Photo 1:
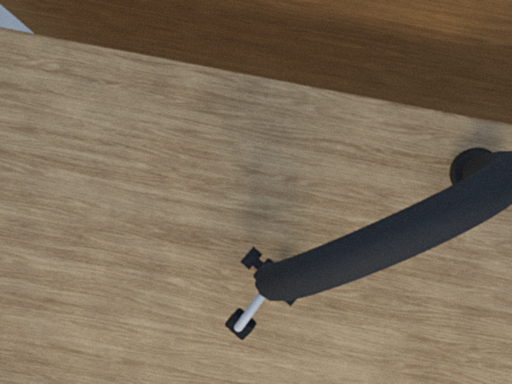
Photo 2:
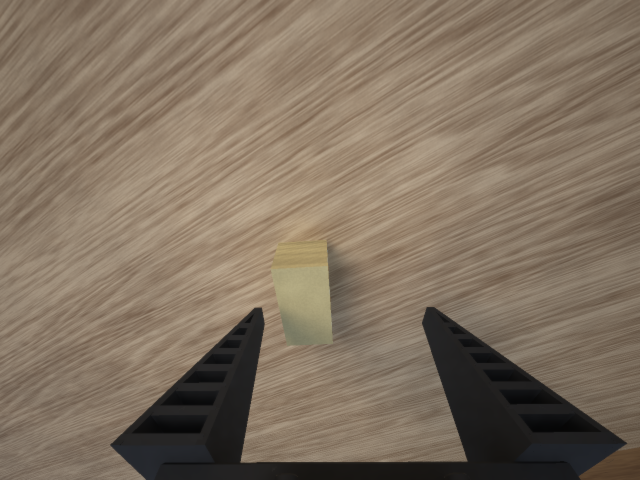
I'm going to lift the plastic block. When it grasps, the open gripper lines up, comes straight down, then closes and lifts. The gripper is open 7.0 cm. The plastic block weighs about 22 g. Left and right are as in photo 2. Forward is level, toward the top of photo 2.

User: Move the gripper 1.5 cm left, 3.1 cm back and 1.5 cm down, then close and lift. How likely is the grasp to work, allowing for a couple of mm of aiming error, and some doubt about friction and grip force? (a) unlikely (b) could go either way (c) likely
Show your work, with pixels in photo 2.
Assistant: Open fingertips: (248, 333) and (374, 332)
Their height above the table: 1.1 cm
Way in: clear.
The fingers overlap it by 1.0 cm from their tips.
Width at the pads: 2.3 cm
Once gripped, the pads press on it head-on.
Weight: about 22 g
Center of mass: (306, 294), 2.4 cm horizontally from the middle of where it's gripped
The pads can hold that.
Answer: c
